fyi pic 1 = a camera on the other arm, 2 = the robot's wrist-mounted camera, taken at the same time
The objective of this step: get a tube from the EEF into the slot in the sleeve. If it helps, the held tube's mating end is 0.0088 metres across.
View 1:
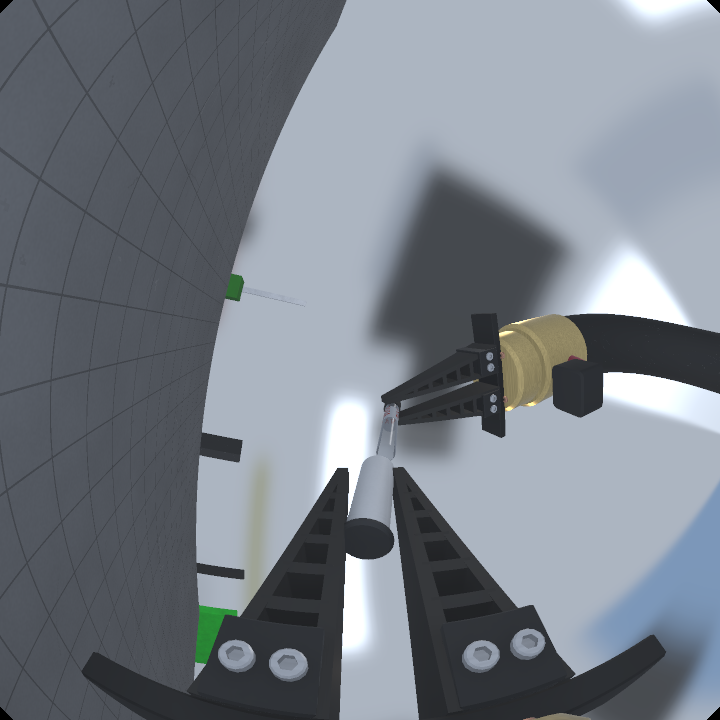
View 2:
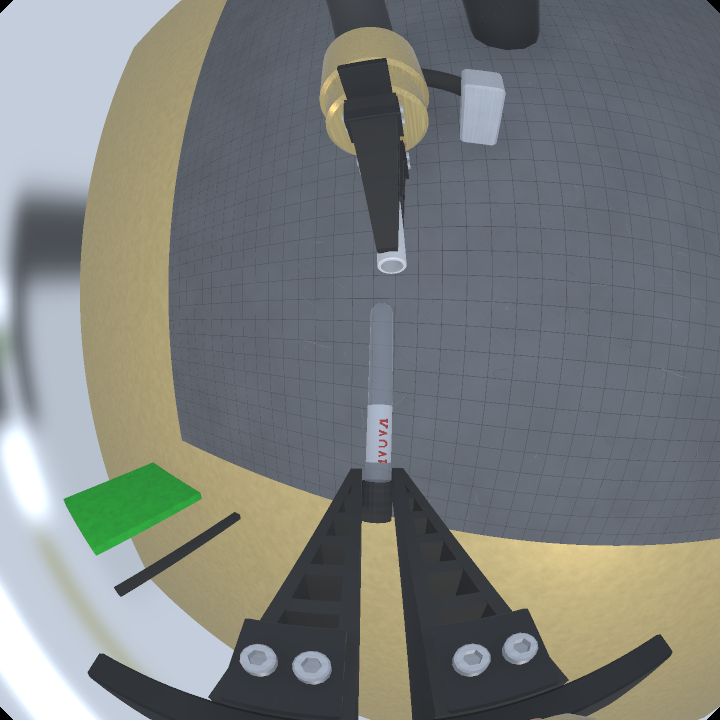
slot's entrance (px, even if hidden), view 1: (377, 469)
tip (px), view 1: (385, 456)
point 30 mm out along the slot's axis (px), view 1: (383, 435)
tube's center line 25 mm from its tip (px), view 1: (388, 434)
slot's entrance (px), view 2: (392, 266)
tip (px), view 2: (381, 304)
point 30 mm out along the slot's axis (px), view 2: (395, 331)
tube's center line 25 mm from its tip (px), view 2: (380, 365)
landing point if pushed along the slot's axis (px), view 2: (380, 265)
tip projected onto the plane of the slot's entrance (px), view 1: (382, 479)
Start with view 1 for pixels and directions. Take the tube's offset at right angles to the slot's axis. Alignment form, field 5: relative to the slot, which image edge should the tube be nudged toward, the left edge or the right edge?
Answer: Left edge
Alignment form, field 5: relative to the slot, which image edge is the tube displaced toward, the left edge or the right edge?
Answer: Right edge
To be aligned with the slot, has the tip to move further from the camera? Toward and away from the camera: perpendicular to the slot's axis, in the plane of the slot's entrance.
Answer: no
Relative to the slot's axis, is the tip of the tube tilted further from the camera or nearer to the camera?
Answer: nearer
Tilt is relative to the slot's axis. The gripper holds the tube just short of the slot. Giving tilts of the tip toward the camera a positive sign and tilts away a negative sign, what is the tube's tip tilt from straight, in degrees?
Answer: +2.3°
